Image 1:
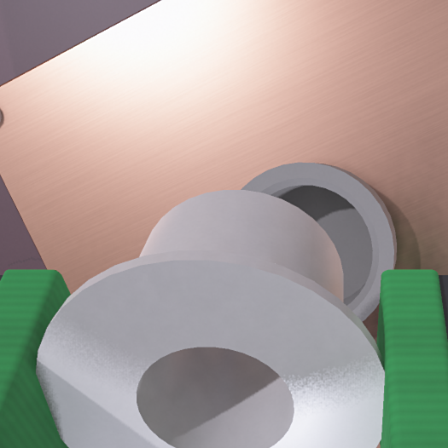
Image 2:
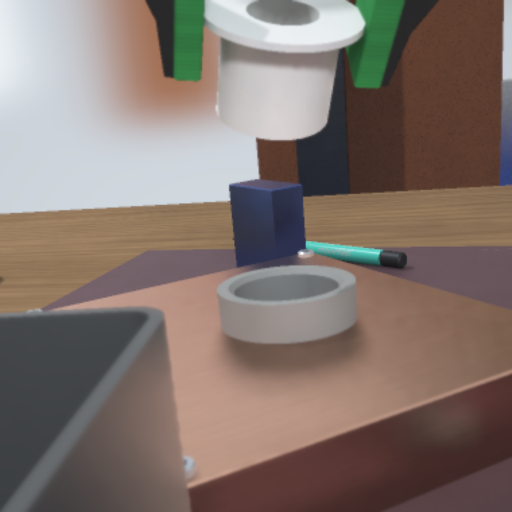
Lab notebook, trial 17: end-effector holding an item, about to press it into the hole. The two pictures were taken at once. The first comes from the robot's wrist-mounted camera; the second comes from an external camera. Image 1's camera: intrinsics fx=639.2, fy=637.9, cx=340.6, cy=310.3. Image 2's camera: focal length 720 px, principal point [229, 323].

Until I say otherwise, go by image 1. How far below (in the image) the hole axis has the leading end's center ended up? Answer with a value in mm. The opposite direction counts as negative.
-1.9
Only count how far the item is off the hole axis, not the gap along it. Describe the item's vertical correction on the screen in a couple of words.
Move it down
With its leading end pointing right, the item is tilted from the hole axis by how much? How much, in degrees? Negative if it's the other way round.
-7
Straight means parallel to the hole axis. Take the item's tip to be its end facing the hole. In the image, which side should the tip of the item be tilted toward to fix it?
Right
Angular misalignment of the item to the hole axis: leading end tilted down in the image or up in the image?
up
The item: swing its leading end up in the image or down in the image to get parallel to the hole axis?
down
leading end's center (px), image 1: [243, 280]
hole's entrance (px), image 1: [304, 254]
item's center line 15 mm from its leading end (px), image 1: [230, 339]
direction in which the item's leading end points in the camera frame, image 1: [0.00, -0.59, 0.80]
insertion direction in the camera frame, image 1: [0.13, -0.21, 0.97]
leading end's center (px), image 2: [271, 112]
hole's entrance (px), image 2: [285, 283]
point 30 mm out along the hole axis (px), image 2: [278, 186]
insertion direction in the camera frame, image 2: [0.10, 0.94, 0.32]
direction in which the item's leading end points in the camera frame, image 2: [-0.06, 0.74, 0.67]
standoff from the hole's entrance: 50.9 mm
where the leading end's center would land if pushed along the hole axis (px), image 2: [284, 281]
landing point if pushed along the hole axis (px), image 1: [304, 246]
